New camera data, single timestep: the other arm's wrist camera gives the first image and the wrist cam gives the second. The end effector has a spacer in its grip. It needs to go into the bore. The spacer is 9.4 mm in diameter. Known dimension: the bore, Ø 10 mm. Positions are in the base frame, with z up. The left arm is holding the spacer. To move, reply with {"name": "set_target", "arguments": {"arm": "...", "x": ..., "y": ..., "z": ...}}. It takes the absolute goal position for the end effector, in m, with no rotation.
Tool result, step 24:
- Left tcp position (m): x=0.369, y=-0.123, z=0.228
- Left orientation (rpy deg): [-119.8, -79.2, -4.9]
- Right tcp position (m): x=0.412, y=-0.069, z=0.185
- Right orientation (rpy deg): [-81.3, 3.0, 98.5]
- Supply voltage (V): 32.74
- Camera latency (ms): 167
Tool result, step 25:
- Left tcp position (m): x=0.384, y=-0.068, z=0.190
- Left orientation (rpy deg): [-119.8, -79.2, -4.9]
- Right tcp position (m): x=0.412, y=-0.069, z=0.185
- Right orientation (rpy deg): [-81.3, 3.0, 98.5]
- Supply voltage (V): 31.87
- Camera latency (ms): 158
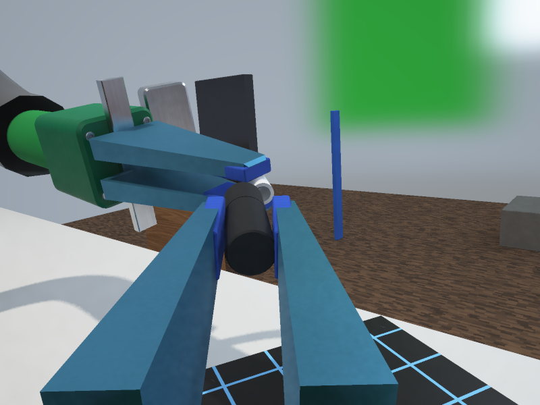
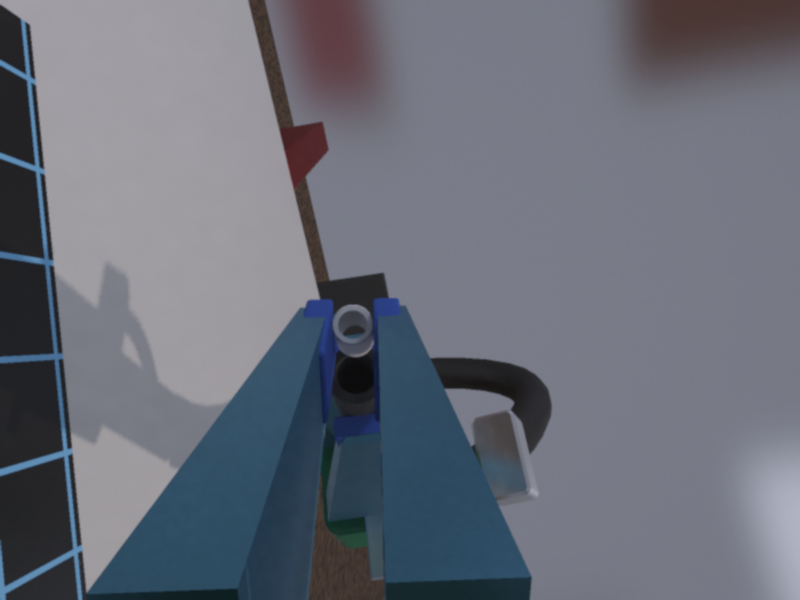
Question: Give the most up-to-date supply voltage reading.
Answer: 31.87 V

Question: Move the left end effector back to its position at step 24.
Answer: {"name": "set_target", "arguments": {"arm": "left", "x": 0.369, "y": -0.123, "z": 0.228}}

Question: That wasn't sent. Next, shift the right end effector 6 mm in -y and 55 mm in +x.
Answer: {"name": "set_target", "arguments": {"arm": "right", "x": 0.467, "y": -0.075, "z": 0.185}}
